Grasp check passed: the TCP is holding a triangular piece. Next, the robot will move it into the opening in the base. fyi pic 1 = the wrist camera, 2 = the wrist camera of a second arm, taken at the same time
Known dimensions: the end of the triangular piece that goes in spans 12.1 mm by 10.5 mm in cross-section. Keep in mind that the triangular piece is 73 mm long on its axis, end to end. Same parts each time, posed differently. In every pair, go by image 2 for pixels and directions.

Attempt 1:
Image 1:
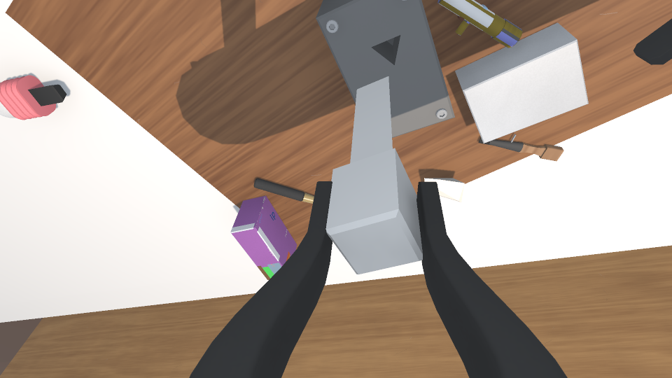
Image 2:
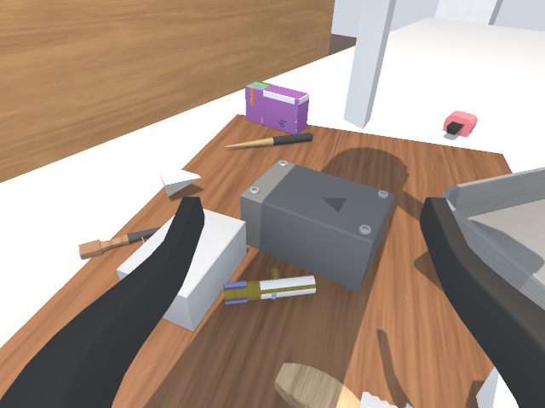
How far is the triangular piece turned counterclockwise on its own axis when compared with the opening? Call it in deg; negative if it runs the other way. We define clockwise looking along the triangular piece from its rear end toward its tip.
+2
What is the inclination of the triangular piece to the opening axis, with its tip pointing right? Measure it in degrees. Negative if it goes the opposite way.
0
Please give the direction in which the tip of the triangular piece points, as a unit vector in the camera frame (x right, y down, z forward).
[-0.03, 0.79, 0.61]

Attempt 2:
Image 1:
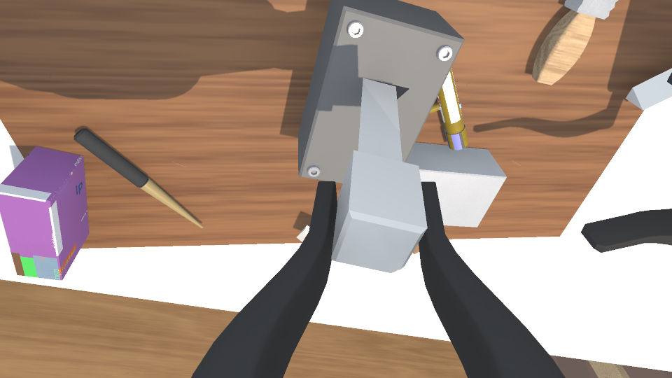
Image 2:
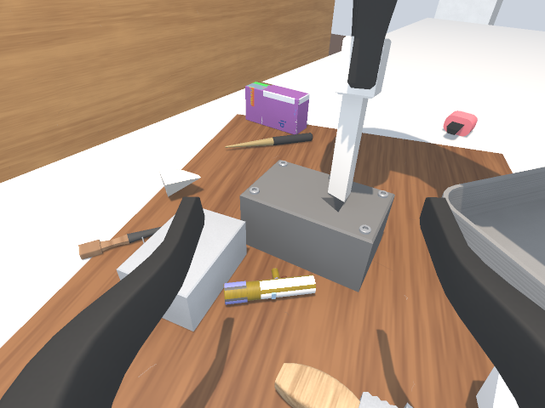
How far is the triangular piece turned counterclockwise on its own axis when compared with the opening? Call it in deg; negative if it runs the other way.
+2
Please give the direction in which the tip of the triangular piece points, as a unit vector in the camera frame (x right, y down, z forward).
[-0.06, 0.88, 0.47]

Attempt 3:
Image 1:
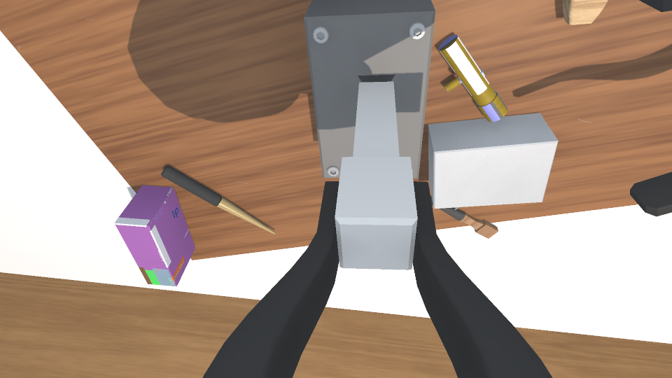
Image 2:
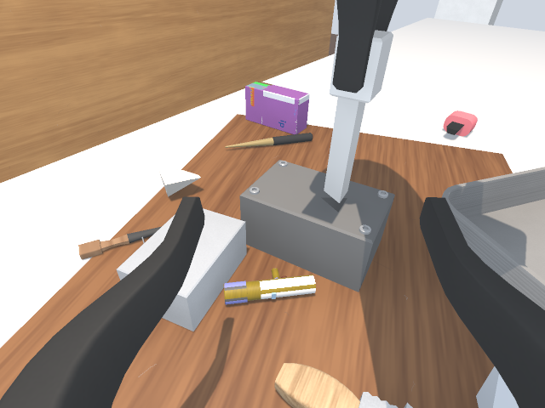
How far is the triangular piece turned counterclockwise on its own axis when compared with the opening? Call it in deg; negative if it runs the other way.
0
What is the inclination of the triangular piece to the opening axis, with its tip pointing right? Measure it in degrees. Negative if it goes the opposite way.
0
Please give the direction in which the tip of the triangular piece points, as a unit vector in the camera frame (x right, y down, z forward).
[-0.03, 0.79, 0.61]

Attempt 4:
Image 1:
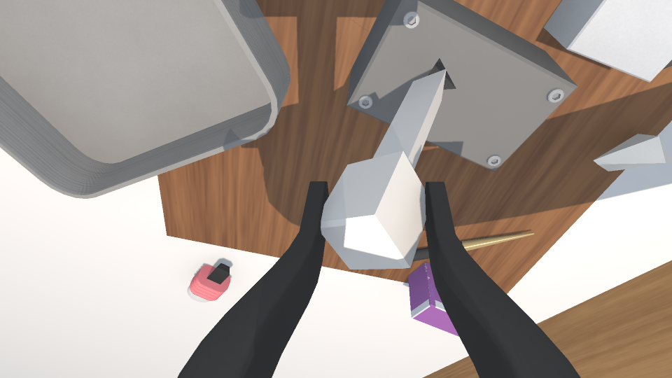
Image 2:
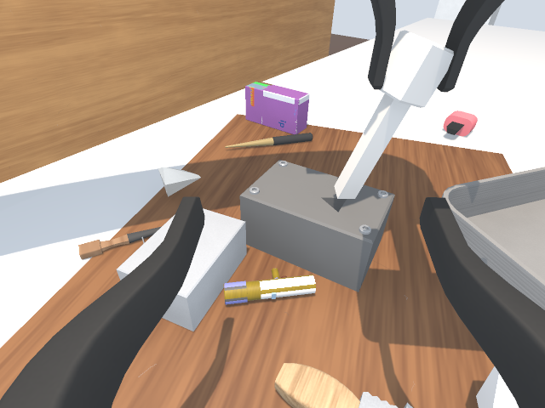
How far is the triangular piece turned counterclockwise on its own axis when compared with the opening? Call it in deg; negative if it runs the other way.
-33
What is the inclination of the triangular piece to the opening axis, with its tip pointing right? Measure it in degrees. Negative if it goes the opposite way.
-17
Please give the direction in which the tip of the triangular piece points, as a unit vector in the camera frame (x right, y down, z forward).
[-0.34, 0.78, 0.52]

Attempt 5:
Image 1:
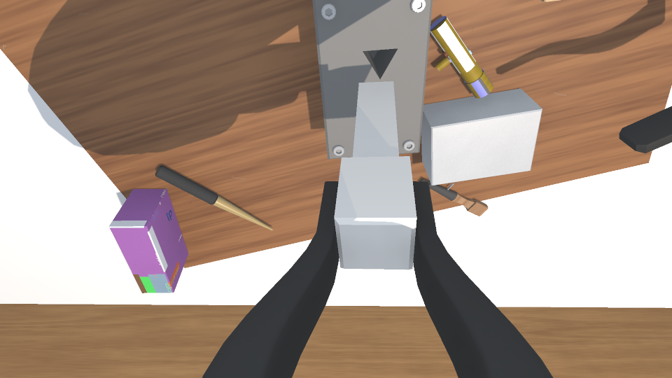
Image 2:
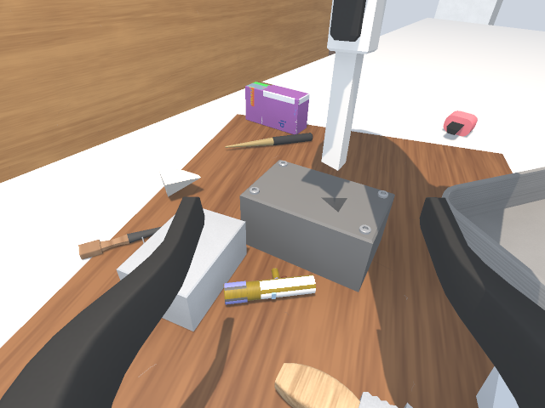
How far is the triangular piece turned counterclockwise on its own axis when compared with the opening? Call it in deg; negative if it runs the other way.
+1
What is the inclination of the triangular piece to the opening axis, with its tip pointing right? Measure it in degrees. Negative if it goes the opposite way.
+1
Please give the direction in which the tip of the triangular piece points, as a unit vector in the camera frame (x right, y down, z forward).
[-0.05, 0.86, 0.50]
